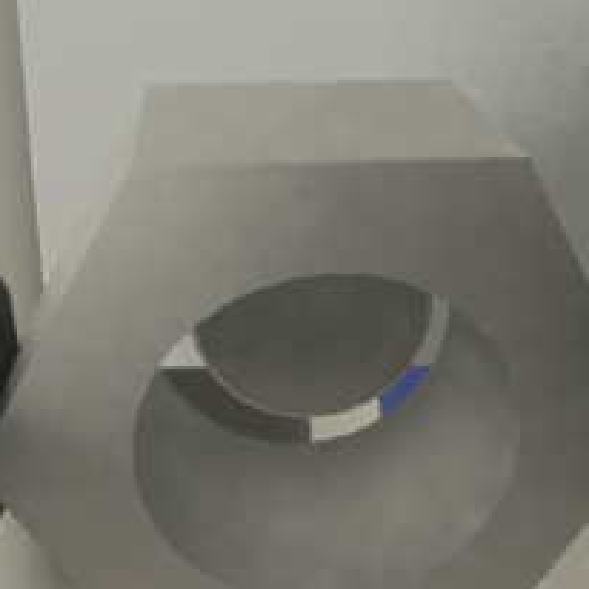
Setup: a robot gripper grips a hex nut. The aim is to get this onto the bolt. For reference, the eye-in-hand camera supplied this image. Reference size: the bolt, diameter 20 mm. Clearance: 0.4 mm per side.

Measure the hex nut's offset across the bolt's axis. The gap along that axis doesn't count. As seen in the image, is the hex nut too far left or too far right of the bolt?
Too far left
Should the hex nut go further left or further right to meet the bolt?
right
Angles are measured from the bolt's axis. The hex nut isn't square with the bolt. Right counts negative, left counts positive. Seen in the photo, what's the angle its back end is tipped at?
-2°
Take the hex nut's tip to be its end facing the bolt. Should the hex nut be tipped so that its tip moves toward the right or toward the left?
Its tip should move toward the right.
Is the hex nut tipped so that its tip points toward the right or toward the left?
Its tip points toward the left.
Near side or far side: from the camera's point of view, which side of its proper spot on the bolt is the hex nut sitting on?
Near side
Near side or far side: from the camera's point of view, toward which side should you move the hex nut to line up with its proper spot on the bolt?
Far side
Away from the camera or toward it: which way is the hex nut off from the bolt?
toward
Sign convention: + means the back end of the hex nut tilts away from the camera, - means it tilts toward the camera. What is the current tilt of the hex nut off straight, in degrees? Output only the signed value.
+3
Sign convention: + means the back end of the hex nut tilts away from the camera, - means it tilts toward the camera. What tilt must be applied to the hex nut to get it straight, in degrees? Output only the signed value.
-3
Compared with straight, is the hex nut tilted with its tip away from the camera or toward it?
It's tilted with its tip toward the camera.
